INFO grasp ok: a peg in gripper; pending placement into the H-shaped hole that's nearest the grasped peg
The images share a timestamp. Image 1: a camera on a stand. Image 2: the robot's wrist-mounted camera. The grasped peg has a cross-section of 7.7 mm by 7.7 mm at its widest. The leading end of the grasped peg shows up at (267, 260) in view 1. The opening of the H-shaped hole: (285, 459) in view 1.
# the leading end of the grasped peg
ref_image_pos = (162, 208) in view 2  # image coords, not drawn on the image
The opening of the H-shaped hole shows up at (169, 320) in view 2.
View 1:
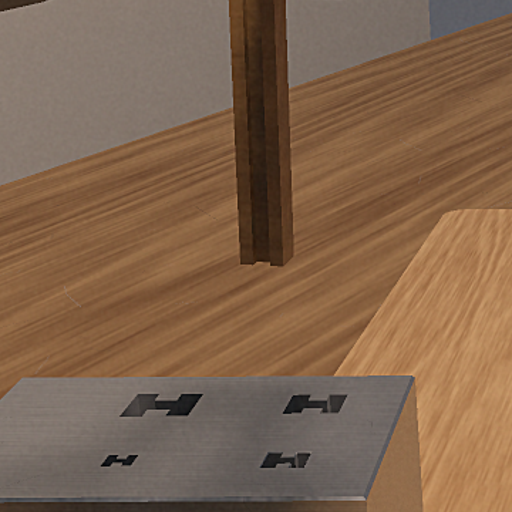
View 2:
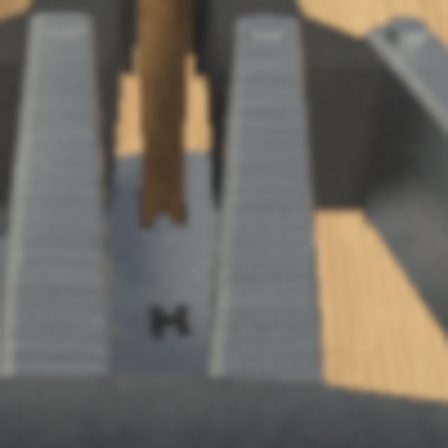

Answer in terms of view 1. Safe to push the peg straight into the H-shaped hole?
No. Swing the peg's top 2.9° left, pivoting on its bottom. Roll it 3.2° counterclockwise, as seen from its top. Then slide it straight in.
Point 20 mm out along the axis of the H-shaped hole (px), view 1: (276, 357)
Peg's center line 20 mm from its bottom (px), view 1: (263, 148)
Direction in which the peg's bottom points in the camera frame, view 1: [-0.04, 0.93, 0.37]
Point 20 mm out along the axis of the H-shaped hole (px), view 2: (166, 266)
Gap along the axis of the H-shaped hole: 38.3 mm
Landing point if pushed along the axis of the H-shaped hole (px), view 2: (169, 320)
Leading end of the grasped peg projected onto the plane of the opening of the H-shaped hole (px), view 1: (285, 459)
